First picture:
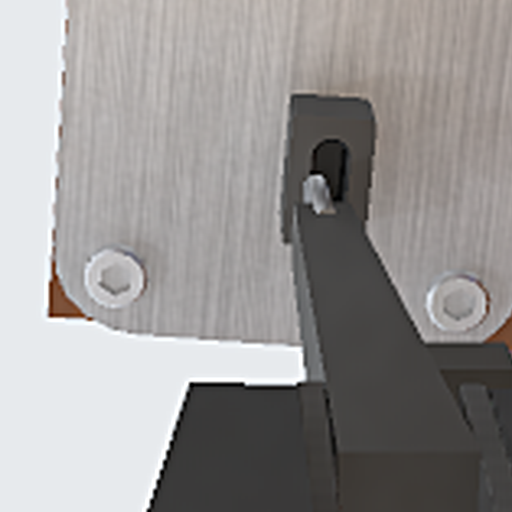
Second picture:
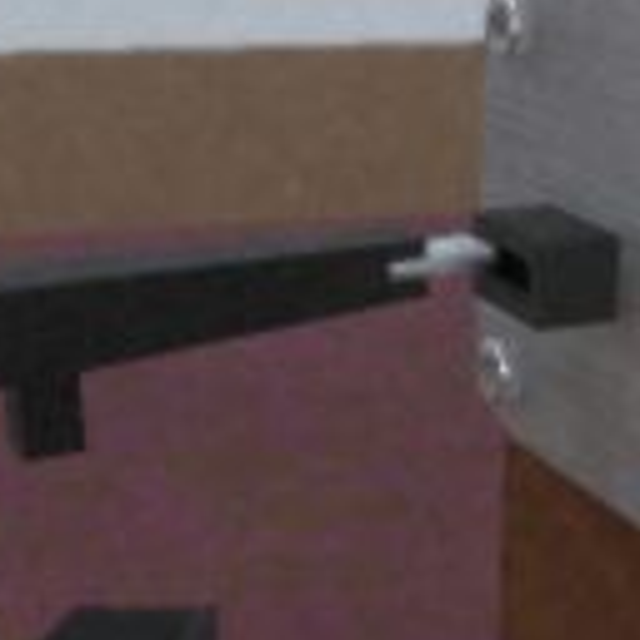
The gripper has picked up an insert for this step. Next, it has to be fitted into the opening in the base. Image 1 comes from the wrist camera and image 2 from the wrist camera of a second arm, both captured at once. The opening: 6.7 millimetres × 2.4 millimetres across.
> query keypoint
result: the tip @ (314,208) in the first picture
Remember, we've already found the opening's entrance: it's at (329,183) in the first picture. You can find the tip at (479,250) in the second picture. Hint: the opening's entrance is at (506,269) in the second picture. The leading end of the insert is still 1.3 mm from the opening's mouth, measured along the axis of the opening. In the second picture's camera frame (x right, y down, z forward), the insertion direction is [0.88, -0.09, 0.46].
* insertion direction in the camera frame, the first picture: [0.00, -0.22, 0.98]
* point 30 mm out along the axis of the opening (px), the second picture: (102,313)
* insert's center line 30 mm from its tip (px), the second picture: (75,313)
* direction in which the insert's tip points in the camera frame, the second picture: [0.89, -0.14, 0.44]
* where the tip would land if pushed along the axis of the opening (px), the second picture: (495,249)
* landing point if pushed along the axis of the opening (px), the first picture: (313,203)
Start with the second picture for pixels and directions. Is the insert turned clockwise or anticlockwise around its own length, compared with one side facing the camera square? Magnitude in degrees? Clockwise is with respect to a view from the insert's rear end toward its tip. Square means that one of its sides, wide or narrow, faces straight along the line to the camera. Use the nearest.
Can't tell exactly from this view: probably between 21° clockwise and 9° anticlockwise. I'd look again from closer, or from another side.
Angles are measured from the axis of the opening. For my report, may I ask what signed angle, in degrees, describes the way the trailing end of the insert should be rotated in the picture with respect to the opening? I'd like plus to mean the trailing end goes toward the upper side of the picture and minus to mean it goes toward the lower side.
+3°
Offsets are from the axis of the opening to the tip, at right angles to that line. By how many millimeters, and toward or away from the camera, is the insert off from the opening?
1.4 mm away from the camera.
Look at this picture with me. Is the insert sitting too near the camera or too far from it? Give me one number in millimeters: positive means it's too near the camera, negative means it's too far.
-1.4 mm
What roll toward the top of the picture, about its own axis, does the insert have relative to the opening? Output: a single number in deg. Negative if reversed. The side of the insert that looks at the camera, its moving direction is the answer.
3
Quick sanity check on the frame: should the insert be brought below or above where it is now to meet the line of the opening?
Below
